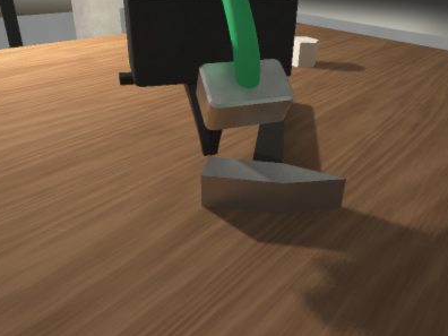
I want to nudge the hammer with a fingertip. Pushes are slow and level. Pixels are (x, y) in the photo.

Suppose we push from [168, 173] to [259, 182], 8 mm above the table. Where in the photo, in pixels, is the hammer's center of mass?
[261, 176]

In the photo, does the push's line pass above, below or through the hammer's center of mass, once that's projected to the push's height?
Through it

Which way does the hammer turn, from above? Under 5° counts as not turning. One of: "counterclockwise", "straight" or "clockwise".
straight
